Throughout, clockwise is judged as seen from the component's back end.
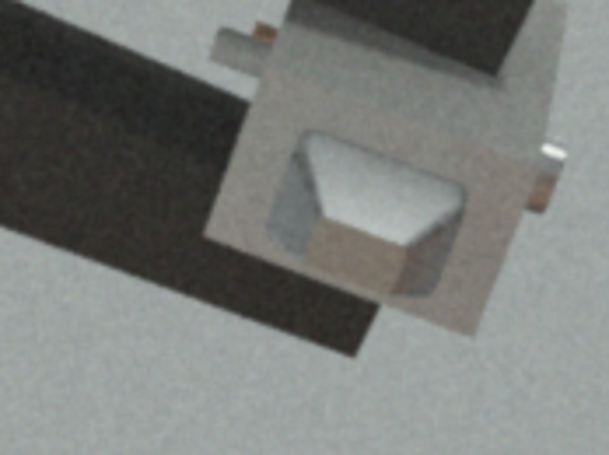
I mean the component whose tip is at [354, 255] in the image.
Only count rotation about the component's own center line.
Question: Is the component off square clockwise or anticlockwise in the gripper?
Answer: clockwise
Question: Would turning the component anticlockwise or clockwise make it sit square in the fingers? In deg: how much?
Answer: anticlockwise, 5°
